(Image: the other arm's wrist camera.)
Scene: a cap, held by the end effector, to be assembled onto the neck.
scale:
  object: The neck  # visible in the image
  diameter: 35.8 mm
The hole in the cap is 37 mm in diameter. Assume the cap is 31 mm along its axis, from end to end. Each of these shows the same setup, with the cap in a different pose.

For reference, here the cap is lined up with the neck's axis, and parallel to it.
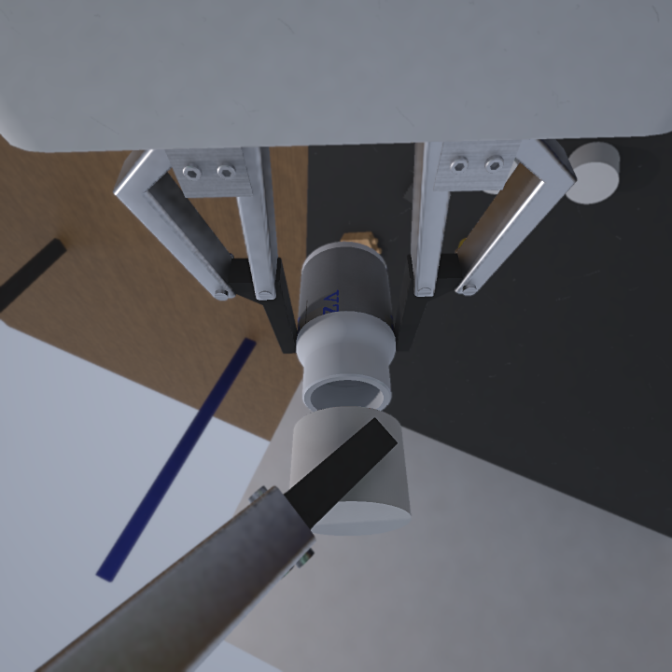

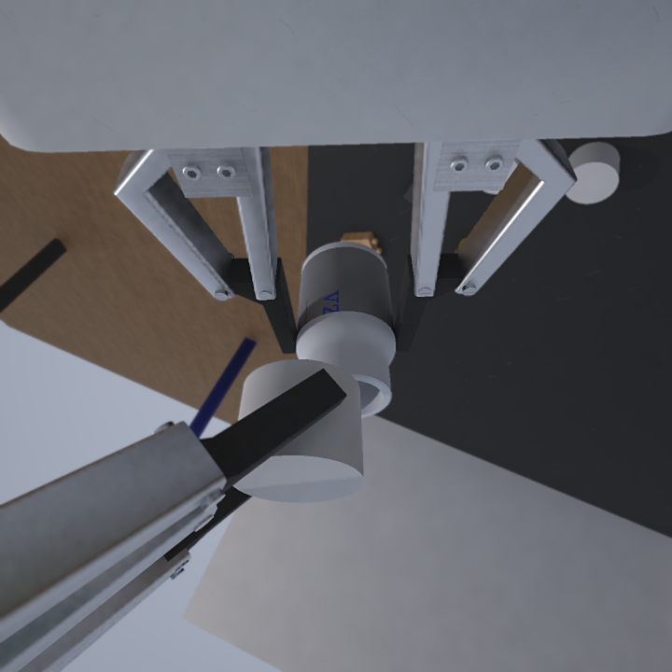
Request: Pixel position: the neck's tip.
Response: [346, 399]
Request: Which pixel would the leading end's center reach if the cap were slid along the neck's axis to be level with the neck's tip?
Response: [303, 373]

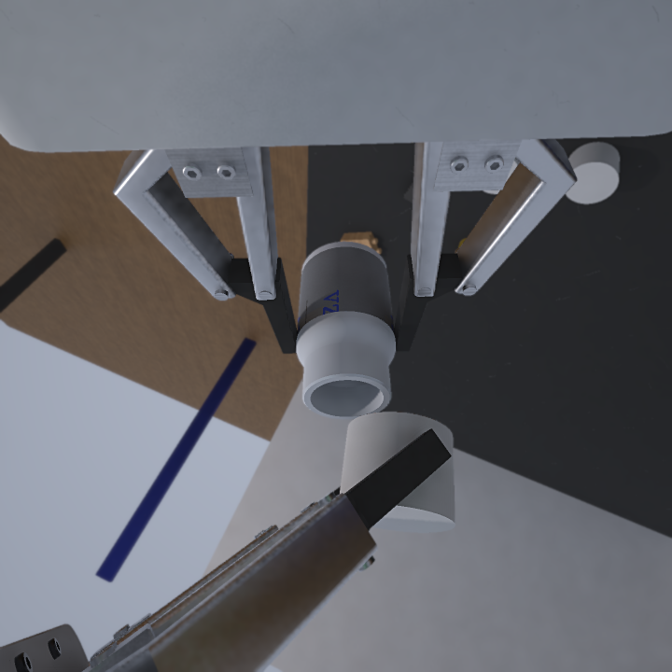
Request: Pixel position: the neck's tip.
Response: [346, 399]
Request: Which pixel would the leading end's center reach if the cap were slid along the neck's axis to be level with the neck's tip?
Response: [396, 406]

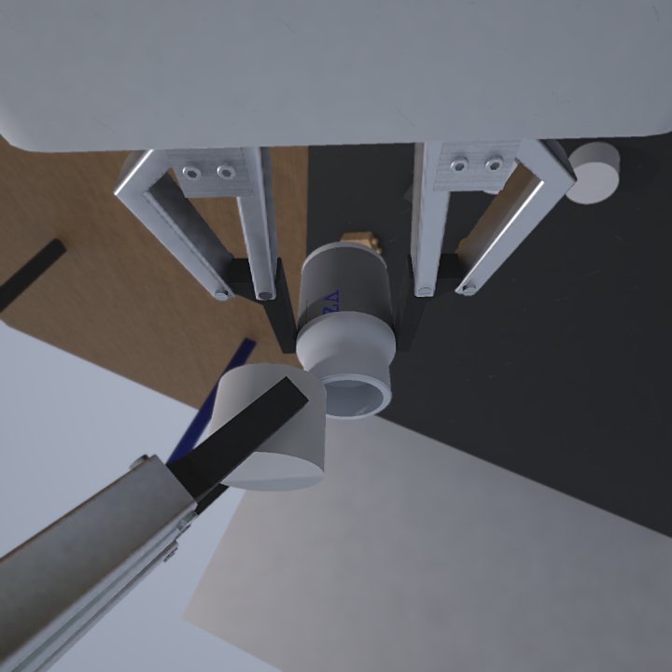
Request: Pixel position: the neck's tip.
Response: [346, 399]
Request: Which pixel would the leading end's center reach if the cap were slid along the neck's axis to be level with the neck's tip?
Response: [273, 388]
